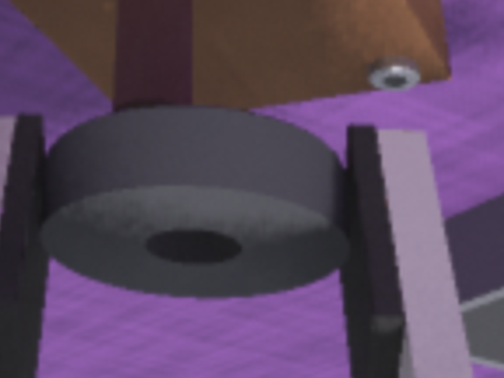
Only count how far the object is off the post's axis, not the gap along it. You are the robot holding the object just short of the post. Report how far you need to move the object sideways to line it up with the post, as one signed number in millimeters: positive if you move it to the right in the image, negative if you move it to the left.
-3.8 mm
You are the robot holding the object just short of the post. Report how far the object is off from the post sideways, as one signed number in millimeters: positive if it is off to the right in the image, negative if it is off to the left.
+3.8 mm
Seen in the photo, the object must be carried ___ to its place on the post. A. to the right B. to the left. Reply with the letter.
B
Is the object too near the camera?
Yes
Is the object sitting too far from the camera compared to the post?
No
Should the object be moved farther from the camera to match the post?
Yes
